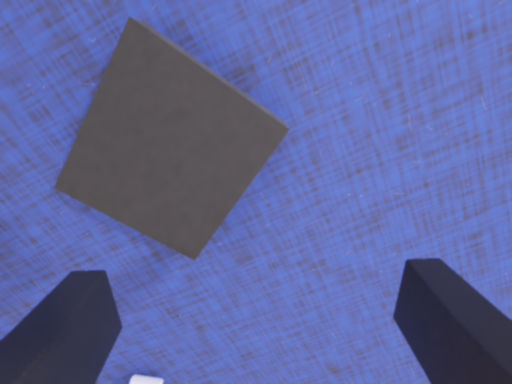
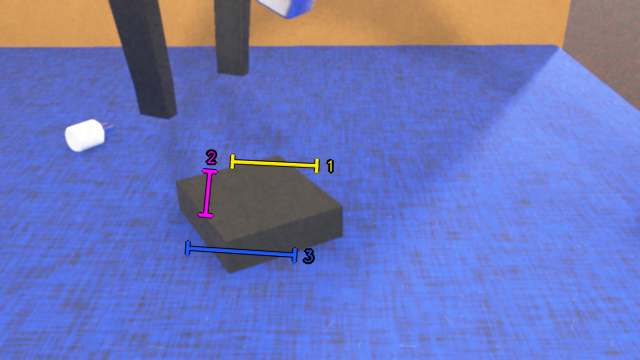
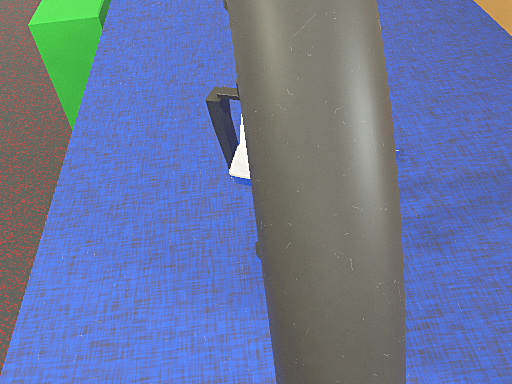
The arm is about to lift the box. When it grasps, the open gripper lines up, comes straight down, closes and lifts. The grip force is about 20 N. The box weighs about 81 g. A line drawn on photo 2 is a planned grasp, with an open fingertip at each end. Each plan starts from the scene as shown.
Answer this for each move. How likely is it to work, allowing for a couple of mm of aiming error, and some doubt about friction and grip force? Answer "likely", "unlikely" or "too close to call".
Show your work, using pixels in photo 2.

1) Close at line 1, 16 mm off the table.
Open fingertips: [232, 161] and [316, 165]
Way in: clear.
The fingers overlap it by 13 mm from their tips.
They only catch its edge, so the first finger pushes it aside.
Answer: unlikely

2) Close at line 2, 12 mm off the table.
Open fingertips: [209, 171] and [205, 215]
Way in: a finger hits the box at [217, 198].
Answer: unlikely
